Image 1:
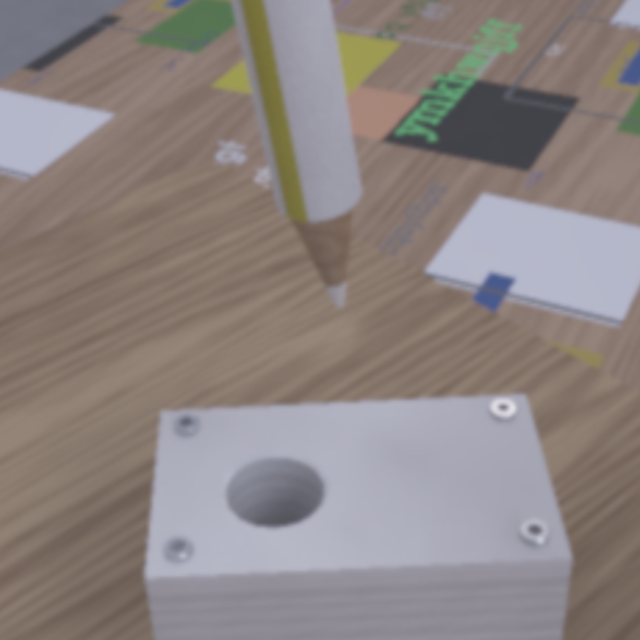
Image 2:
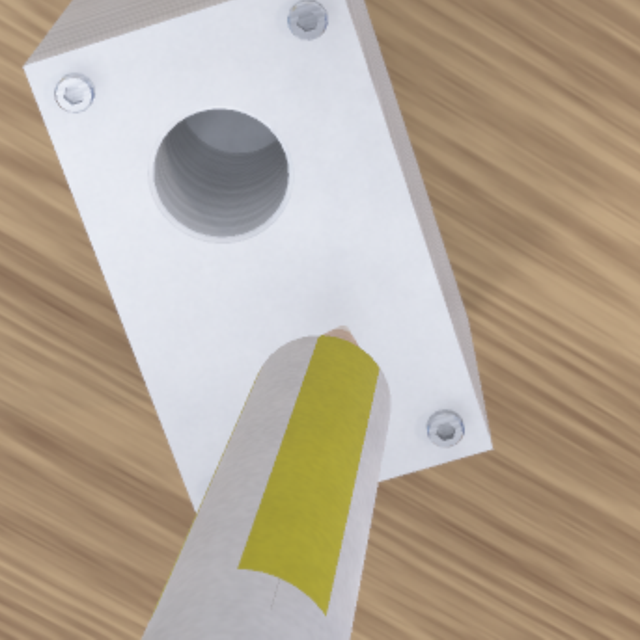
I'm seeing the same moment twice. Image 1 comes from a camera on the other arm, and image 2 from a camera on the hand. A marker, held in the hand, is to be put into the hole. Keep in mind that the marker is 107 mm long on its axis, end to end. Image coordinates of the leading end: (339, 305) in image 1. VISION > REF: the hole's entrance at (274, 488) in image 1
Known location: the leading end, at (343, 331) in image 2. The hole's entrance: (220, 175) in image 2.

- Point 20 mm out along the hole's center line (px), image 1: (269, 407)
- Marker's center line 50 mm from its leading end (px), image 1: (292, 61)
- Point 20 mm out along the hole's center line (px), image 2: (209, 226)
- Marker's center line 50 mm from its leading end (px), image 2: (290, 504)
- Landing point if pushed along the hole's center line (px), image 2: (342, 235)
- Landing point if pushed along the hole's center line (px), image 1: (342, 438)
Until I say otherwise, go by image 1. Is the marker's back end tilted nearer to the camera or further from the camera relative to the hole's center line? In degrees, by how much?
Nearer, 3°
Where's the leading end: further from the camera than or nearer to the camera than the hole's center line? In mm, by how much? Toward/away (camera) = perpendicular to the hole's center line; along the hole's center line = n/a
Further, 13.2 mm
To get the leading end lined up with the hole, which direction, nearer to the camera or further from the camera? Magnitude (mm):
Nearer, 13.2 mm
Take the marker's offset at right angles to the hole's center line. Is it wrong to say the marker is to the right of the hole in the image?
No
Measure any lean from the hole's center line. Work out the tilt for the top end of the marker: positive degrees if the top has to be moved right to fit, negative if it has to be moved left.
+8°
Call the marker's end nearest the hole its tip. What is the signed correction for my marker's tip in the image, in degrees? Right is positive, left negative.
-8°
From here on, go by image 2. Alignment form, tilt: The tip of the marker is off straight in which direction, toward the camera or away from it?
The tip is off straight by 6° away from the camera.
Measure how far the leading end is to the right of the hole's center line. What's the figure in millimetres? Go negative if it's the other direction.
+17.4
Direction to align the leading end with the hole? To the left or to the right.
Left
